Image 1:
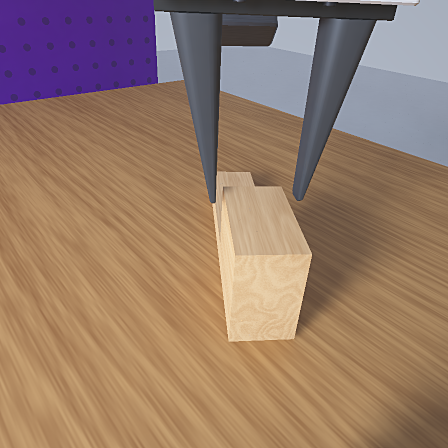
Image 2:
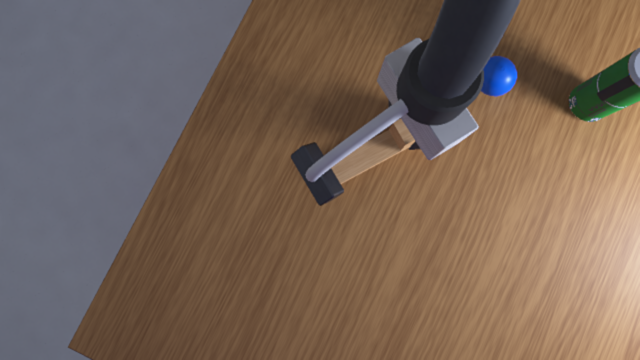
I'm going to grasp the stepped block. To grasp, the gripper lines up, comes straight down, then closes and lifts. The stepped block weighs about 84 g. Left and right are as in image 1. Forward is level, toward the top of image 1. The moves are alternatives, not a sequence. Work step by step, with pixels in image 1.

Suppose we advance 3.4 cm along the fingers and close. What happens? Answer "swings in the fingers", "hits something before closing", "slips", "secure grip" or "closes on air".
Open fingertips: [212, 251] and [285, 248]
Their height above the table: 1.3 cm
Way in: clear.
The fingers overlap it by 3.8 cm from their tips.
Width at the pads: 3.1 cm
Once gripped, the pads press on it head-on.
Weight: about 84 g
Center of mass: [249, 240], 0.2 cm horizontally from the middle of where it's gripped
The pads can hold that.
Answer: secure grip

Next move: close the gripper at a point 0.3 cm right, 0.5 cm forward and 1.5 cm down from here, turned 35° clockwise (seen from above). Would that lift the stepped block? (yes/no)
Open fingertips: [222, 207] and [293, 228]
Their height above the table: 3.2 cm
Way in: clear.
The fingers overlap it by 1.9 cm from their tips.
They meet a corner or a slope.
That's too steep for friction to hold.
Answer: no

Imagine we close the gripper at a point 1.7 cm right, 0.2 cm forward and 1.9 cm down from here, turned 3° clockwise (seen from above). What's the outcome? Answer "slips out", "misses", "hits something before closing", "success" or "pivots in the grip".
Open fingertips: [244, 227] and [320, 226]
Their height above the table: 2.9 cm
Way in: a finger hits the stepped block at [247, 195].
Answer: hits something before closing
